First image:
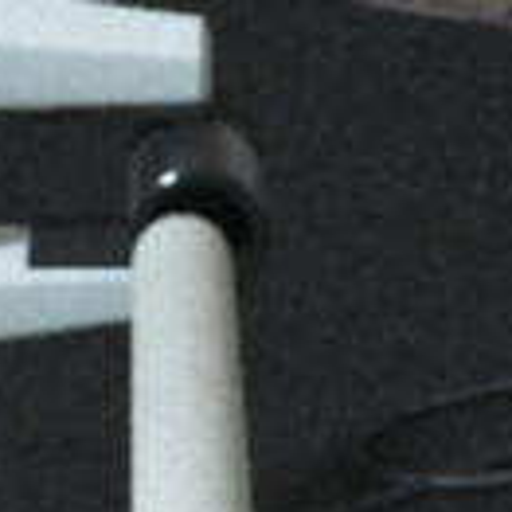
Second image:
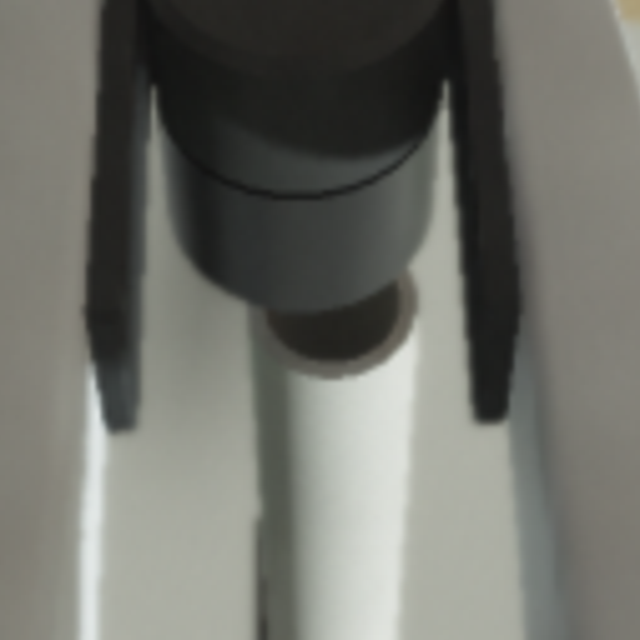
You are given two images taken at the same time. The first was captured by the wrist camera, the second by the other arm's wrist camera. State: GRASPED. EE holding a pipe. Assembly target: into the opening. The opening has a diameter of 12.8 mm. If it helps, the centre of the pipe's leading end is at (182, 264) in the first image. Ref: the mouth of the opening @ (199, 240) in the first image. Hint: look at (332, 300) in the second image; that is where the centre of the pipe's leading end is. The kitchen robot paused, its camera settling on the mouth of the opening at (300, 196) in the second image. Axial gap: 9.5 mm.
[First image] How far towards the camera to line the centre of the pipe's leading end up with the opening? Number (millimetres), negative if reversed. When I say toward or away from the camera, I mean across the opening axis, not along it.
-1.9
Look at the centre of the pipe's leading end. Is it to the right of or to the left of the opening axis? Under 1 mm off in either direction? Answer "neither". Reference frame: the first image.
Left
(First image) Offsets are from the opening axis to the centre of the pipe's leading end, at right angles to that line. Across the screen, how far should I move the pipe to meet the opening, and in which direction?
2.1 mm to the right
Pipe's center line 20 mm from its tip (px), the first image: (186, 355)
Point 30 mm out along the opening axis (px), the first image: (206, 373)
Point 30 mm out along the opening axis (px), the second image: (304, 411)
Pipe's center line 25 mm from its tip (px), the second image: (331, 464)
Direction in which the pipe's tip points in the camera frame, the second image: [0.00, -0.62, -0.78]
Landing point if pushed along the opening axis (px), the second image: (332, 225)
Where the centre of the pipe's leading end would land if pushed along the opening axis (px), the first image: (181, 225)
